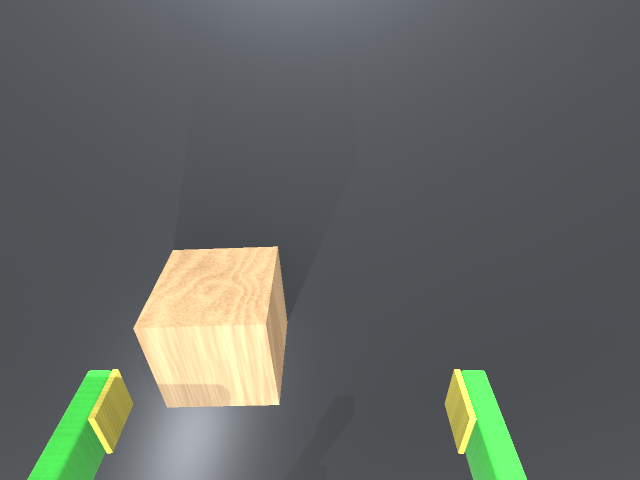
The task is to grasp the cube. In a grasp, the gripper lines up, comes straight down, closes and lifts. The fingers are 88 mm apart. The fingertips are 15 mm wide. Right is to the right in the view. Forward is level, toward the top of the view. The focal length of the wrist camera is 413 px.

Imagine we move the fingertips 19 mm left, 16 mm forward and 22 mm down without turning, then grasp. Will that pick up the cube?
Yes

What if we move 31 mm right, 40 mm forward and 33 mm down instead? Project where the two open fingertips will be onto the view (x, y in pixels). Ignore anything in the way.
[243, 200] and [553, 199]

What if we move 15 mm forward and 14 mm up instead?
[84, 398] and [476, 398]

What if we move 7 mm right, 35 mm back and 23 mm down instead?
[193, 392] and [434, 392]

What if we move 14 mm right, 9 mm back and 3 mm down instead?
[187, 395] and [489, 395]
